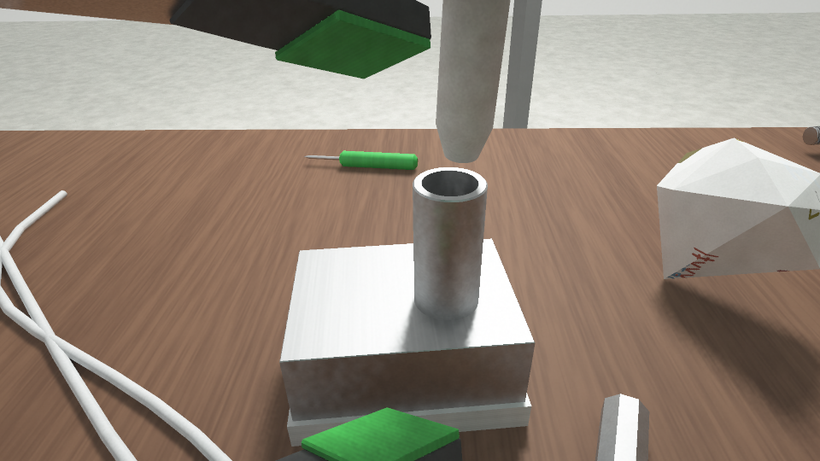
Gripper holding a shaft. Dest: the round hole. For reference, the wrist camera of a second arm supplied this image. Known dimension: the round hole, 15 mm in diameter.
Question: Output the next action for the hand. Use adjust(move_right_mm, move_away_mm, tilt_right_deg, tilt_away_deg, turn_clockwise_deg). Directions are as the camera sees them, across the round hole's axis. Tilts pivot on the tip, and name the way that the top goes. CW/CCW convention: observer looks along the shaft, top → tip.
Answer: adjust(-2.7, -6.7, -3, 5, 0)
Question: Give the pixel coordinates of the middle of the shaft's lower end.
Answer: (461, 154)
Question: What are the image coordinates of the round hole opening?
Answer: (449, 182)
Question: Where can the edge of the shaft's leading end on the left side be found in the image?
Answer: (444, 153)
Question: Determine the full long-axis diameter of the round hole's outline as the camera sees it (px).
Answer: 57
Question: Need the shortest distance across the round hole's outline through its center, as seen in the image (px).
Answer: 26
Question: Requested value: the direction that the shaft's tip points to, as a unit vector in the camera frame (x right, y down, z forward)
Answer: [-0.02, 0.79, 0.61]
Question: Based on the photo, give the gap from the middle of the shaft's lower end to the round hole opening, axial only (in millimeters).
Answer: 5
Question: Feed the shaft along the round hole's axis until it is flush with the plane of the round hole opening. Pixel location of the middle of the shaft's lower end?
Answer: (460, 171)
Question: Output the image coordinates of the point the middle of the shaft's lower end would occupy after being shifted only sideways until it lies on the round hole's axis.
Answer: (450, 165)
